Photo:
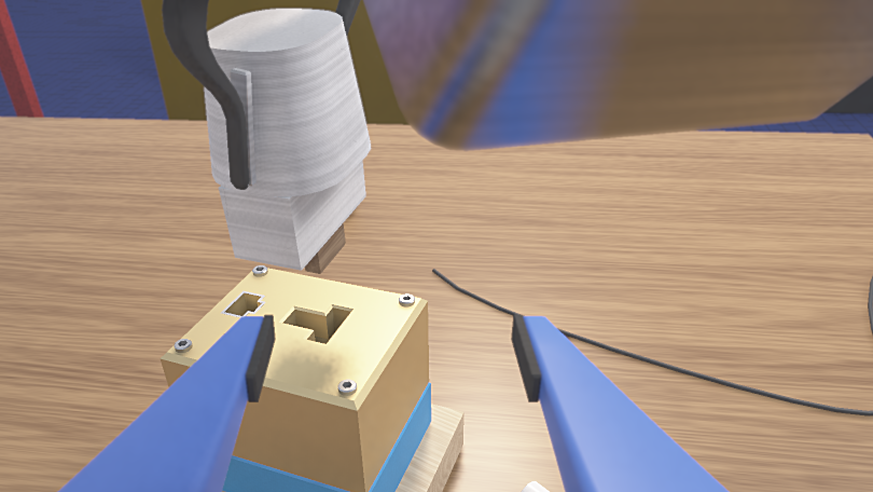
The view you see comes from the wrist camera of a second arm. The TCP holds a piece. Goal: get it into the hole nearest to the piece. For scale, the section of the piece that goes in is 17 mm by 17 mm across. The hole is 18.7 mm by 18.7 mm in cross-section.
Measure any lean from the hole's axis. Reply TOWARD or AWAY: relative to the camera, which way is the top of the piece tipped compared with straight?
TOWARD
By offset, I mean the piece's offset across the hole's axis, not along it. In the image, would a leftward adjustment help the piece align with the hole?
Yes
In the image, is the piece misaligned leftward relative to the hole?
No
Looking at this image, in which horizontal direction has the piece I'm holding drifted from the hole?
To the right.
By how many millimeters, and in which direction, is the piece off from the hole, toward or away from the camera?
1.8 mm toward the camera
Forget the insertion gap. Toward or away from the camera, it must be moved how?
Away from the camera
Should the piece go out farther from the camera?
Yes
